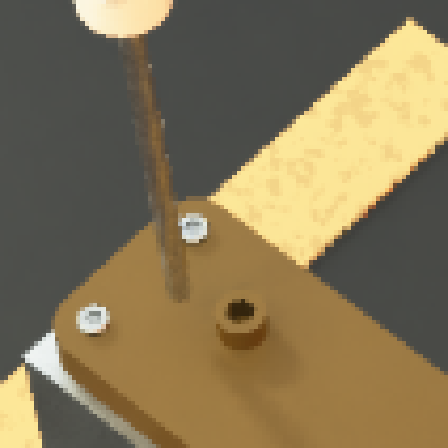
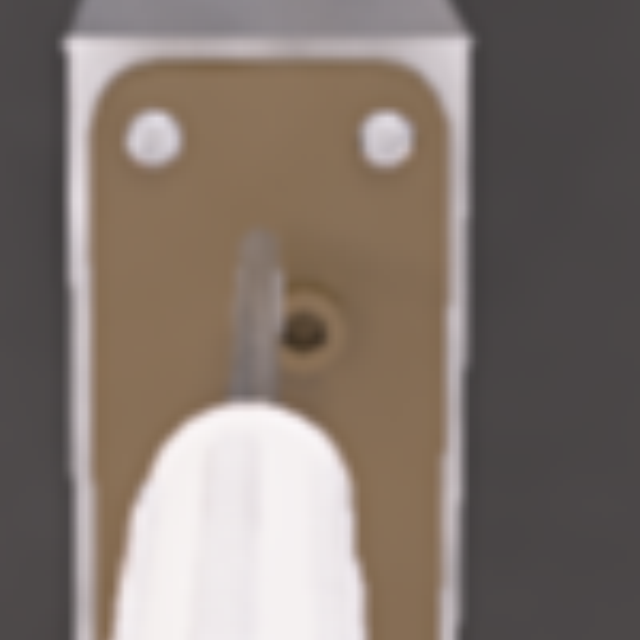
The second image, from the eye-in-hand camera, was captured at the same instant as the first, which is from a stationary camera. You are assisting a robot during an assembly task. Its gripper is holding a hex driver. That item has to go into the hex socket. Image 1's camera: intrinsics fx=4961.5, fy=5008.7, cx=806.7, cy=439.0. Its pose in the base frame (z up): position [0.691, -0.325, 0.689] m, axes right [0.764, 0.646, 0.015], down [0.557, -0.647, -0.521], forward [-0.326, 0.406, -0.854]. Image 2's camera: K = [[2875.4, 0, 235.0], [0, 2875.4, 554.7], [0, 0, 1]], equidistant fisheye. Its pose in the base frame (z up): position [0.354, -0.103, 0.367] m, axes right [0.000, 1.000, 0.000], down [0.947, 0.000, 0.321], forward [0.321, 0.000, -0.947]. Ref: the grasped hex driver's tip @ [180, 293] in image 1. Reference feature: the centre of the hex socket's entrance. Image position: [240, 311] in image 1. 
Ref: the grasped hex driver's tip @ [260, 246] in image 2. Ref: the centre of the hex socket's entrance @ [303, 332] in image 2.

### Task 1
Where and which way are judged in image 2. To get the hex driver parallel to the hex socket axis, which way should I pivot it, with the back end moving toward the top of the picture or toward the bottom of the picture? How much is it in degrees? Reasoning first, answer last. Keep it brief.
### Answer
Tip at [260, 246]
50 mm back along its center line: [252, 422]
If it were straight, that would be at [266, 417]
The difference has a component of 5.2 px toward the bottom of the picture
At about 15.11 px/mm, that's 5.2 / 15.11 = 0.3 mm
Its back end leans asin(0.3 / 50) = 0° that way
Answer: 0°
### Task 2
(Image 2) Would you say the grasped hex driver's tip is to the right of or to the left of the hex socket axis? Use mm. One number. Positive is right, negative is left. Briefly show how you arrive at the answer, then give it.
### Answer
Tip at [260, 246], hex socket at [303, 332]
Gap along the axis ≈ 1.0 mm
Pushed straight in, it lands at [259, 243]
Its miss has a component of 44.0 px left
Scale that way ≈ 12.35 px/mm
Offset = 44.0 / 12.35 = 3.6 mm
Answer: -3.6
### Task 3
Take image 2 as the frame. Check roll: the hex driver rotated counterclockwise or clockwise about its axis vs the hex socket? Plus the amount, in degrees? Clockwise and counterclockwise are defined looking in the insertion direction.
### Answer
Unclear from this view: probably between 15° clockwise and 22° counterclockwise. A closer look or another angle would help.
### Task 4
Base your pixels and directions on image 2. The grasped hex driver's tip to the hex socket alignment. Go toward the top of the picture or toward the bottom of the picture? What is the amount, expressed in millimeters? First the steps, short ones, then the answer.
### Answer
Tip at [260, 246], hex socket at [303, 332]
Gap along the axis ≈ 1.0 mm
Pushed straight in, it lands at [259, 243]
Its miss has a component of 88.6 px toward the top of the picture
Scale that way ≈ 12.0 px/mm
Offset = 88.6 / 12.0 = 7.4 mm
Answer: 7.4 mm down
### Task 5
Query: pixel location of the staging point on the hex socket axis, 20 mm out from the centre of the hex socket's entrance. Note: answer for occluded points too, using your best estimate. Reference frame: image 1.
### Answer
[227, 225]
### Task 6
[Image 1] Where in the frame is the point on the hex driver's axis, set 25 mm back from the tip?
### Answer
[160, 188]
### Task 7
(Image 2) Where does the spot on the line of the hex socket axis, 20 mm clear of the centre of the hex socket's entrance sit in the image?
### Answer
[309, 398]
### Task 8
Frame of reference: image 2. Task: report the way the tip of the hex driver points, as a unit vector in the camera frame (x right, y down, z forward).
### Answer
[0.02, -0.33, 0.94]
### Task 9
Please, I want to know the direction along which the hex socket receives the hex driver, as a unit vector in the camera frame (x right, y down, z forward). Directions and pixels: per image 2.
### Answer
[0.00, -0.32, 0.95]
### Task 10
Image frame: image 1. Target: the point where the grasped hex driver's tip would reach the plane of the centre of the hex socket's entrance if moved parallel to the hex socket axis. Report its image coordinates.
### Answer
[180, 297]
